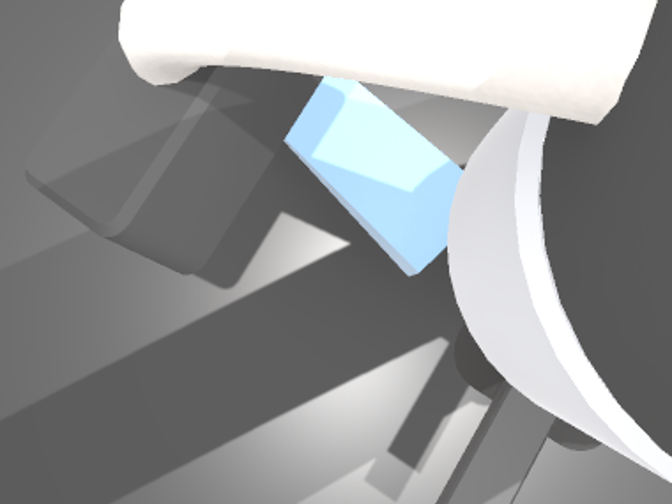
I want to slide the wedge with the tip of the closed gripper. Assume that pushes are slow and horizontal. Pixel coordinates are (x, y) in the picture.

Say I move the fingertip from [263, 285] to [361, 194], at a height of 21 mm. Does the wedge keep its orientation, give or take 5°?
Yes
